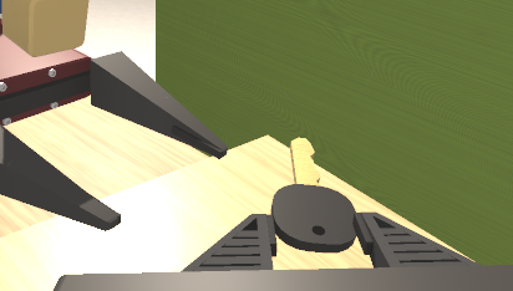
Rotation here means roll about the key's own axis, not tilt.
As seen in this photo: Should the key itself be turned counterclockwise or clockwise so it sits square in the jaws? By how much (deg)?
Counterclockwise, 7.5 degrees
